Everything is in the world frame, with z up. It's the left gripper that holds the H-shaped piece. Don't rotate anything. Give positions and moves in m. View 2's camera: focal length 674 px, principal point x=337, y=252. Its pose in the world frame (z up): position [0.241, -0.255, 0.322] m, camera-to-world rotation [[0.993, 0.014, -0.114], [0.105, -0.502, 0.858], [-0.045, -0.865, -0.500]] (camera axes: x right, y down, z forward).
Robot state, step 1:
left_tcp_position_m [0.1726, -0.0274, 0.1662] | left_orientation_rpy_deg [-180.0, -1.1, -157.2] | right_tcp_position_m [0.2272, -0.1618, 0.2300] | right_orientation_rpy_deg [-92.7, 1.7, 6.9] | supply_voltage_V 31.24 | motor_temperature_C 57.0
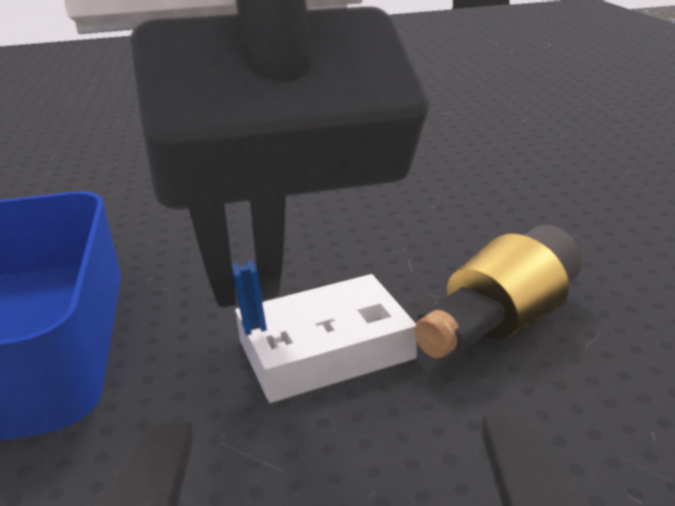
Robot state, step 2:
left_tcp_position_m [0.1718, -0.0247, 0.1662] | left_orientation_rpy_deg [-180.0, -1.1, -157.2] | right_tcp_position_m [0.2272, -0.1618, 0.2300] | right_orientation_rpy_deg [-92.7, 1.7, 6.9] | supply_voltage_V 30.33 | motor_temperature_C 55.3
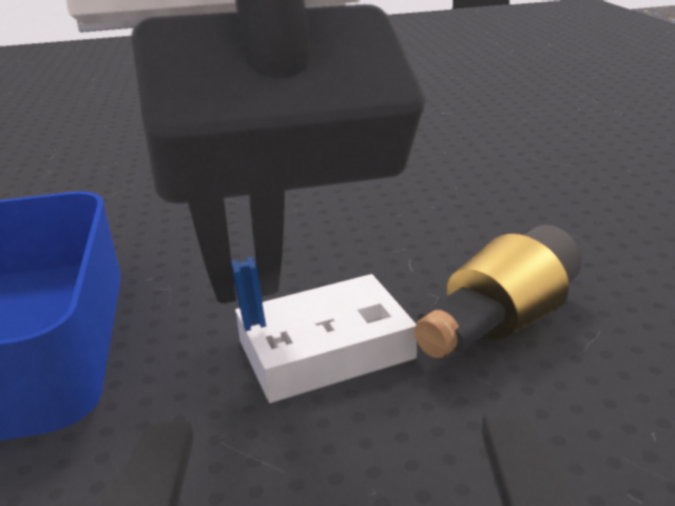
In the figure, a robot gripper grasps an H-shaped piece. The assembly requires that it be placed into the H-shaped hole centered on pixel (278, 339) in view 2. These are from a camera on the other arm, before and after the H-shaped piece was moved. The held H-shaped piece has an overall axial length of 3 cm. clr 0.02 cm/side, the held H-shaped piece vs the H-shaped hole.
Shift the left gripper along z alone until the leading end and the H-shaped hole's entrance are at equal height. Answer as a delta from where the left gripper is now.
[0.0000, 0.0000, -0.0054]
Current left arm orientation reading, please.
[-180.0, -1.1, -157.2]
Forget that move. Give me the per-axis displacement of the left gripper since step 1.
[-0.0008, 0.0027, 0.0000]
